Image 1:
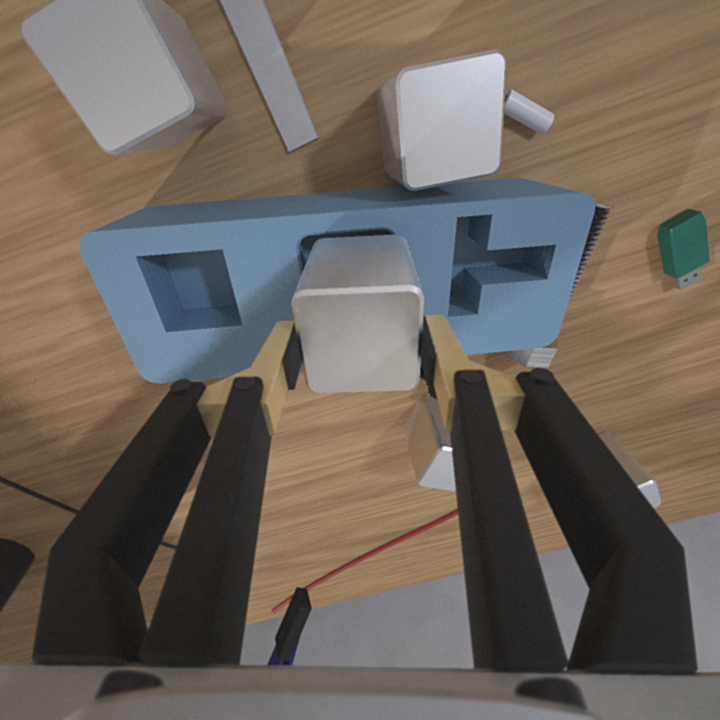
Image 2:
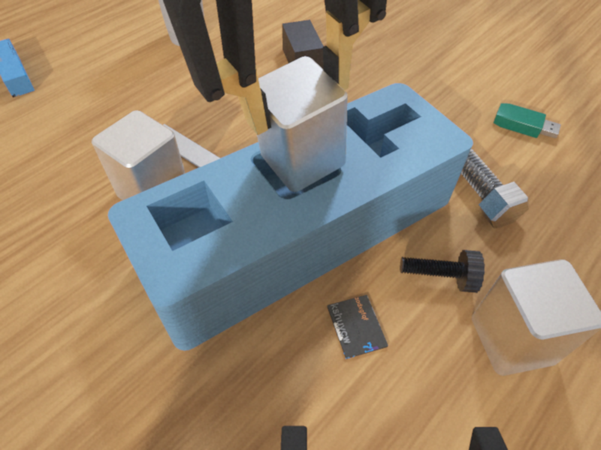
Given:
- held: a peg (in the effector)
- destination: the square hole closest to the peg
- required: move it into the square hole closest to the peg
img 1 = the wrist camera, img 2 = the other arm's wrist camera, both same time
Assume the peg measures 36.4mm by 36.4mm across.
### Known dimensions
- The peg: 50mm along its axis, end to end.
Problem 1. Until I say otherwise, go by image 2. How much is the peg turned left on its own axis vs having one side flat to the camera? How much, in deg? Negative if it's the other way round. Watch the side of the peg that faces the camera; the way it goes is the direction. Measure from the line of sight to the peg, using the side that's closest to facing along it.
-29
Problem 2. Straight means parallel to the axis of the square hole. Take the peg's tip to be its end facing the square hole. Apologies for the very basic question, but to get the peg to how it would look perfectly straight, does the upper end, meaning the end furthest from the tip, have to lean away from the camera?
Yes
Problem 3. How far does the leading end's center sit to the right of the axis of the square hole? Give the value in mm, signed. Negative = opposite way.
4.0
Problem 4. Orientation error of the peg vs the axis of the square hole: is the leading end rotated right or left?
Right
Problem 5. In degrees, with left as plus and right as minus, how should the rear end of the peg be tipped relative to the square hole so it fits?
-4°
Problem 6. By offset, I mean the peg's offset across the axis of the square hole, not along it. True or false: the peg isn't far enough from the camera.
False
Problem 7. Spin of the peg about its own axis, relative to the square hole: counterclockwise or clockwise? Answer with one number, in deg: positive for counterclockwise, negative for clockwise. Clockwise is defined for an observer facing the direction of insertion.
0
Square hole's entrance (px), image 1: (349, 279)
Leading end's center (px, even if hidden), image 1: (361, 281)
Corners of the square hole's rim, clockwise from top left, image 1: (297, 236), (394, 228), (394, 316), (309, 324)
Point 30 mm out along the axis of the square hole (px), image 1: (355, 310)
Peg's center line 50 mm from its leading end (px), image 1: (359, 347)
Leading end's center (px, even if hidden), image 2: (302, 158)
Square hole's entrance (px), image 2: (295, 164)
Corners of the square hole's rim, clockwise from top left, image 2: (249, 156), (305, 132), (343, 172), (284, 200)
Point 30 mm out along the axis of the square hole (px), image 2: (295, 123)
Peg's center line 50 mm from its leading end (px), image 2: (296, 89)
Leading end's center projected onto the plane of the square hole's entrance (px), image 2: (302, 161)
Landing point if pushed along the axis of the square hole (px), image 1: (361, 279)
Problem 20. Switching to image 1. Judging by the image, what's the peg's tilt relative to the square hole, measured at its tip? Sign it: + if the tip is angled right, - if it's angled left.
6°
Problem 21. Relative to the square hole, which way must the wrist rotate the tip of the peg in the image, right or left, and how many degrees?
Left, 6 degrees
